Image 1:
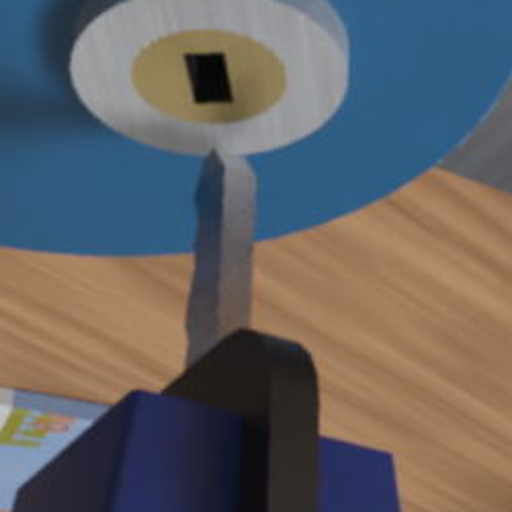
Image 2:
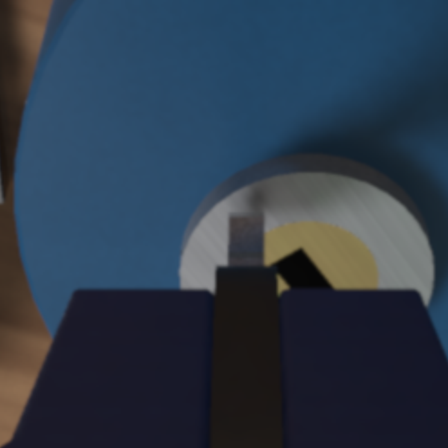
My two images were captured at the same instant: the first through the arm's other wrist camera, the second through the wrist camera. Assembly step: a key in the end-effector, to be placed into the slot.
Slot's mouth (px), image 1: (209, 78)
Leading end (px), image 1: (224, 158)
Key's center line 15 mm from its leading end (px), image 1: (216, 321)
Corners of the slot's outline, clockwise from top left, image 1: (182, 53), (224, 51), (234, 102), (194, 103)
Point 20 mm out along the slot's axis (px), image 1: (196, 306)
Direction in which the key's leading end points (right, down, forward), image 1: [0.04, -0.89, 0.45]
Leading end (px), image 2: (246, 222)
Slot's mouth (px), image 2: (306, 281)
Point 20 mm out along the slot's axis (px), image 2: (315, 441)
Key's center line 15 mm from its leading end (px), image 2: (246, 337)
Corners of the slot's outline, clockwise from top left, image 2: (269, 264), (301, 246), (343, 298), (311, 314)
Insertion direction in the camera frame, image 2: [0.00, -0.63, 0.78]
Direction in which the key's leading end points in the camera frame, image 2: [0.00, -0.63, 0.78]
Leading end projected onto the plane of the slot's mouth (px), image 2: (246, 211)
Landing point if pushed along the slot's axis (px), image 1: (225, 141)

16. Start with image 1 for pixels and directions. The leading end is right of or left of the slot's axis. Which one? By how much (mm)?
1.5 mm right

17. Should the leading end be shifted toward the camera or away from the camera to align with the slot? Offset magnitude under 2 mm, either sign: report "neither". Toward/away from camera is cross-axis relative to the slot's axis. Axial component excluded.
Toward

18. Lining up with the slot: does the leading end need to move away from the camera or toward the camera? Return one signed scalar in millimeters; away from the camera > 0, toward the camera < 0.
-8.5

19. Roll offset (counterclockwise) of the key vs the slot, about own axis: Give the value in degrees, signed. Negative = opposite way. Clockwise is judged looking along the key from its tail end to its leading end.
-34

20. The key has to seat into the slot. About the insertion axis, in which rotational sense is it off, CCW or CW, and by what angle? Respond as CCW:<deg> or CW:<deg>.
CW:34

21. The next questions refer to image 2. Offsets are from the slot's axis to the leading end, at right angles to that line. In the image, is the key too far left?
Yes

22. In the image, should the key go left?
No
